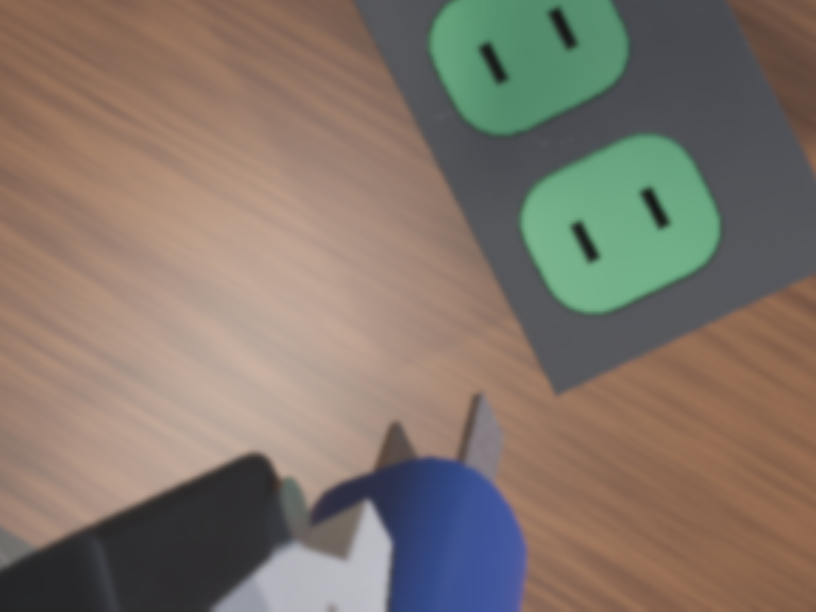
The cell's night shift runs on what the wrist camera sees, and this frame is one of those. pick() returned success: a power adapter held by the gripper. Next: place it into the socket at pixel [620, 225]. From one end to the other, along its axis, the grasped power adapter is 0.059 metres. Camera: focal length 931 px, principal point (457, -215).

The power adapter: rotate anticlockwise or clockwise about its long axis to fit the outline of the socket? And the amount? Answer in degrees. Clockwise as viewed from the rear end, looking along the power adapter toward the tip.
0 degrees
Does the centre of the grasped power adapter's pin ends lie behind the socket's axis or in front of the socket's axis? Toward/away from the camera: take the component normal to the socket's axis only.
Behind
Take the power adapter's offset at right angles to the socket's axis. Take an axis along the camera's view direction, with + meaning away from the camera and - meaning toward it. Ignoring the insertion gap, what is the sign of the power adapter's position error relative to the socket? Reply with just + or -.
+
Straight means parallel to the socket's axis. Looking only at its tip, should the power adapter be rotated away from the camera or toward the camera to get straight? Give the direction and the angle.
Away from the camera, 3°
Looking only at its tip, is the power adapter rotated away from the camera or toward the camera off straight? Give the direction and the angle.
Toward the camera, 3°
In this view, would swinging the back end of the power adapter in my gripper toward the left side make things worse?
Yes
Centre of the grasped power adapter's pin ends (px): (447, 426)
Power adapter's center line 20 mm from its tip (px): (408, 563)
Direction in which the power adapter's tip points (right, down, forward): [0.20, -0.09, 0.97]
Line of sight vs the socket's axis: 27 degrees
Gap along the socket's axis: 29.6 mm
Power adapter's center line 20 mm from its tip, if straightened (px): (437, 554)
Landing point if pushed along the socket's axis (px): (457, 298)
